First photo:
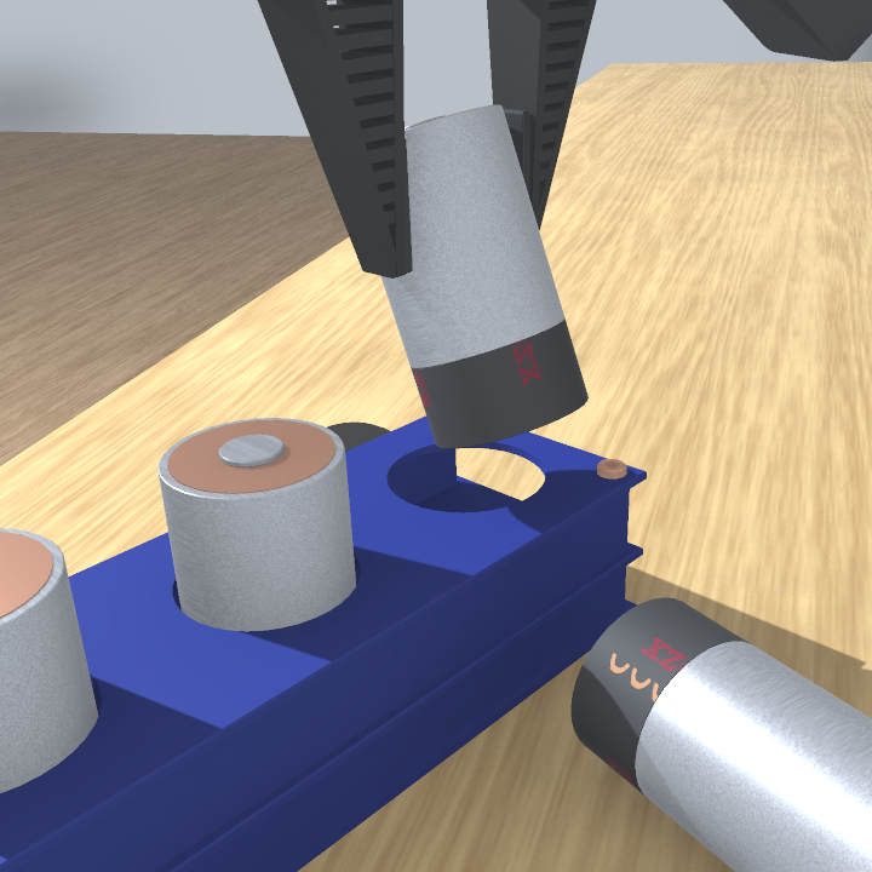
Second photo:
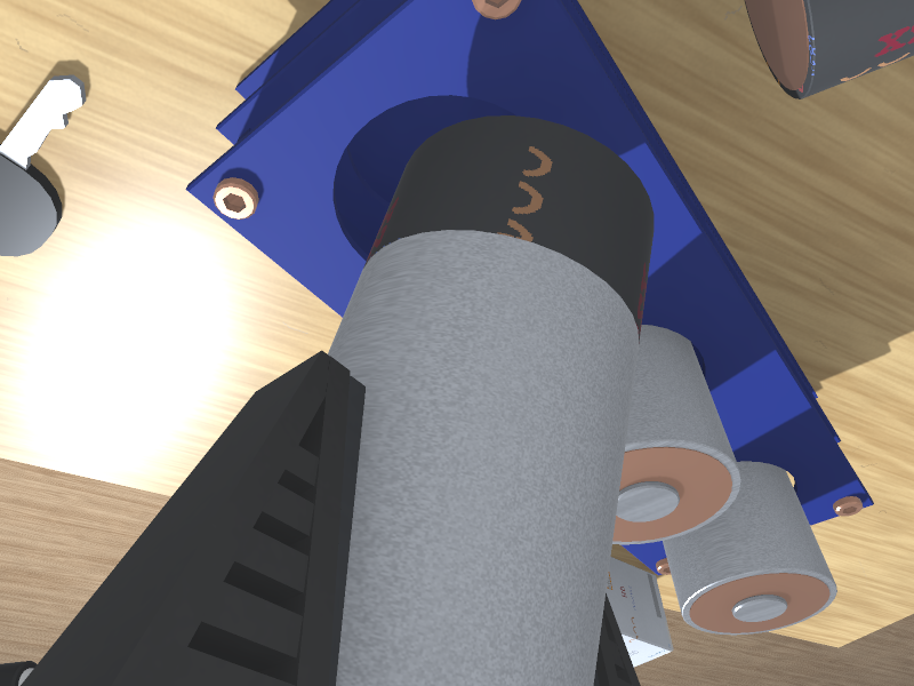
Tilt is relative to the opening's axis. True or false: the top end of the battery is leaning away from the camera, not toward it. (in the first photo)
True

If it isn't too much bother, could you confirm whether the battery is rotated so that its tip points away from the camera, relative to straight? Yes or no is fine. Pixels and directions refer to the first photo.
No

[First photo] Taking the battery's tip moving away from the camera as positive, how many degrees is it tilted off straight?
-13°

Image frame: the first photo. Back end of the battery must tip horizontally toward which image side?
Right

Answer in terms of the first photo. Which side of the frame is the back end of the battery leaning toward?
Left

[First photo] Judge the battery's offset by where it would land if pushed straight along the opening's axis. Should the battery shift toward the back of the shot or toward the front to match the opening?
Toward the back

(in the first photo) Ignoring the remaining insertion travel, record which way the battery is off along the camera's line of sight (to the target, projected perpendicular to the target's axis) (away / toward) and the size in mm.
Toward, 8.2 mm

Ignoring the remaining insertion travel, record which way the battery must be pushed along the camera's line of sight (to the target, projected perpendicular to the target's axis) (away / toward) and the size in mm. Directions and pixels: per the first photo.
Away, 8.2 mm

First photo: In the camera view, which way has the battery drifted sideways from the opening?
To the right
